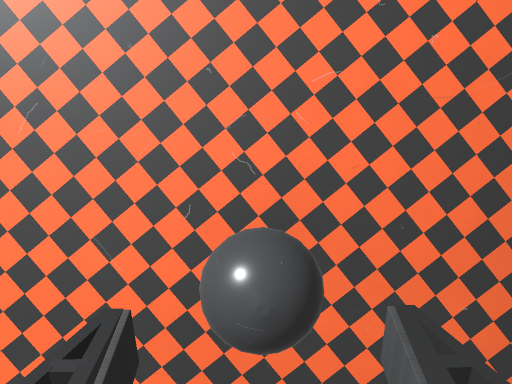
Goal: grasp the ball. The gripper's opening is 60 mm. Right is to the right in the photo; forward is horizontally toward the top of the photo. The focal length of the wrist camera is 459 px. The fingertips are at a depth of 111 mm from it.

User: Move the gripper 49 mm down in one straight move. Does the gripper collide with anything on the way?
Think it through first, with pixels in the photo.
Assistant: Path of the gripper's tip: (259, 334) to (258, 278)
Height above the table: 45 mm to -5 mm
After 42 mm, a finger hits the table at (352, 303).
Answer: Yes.
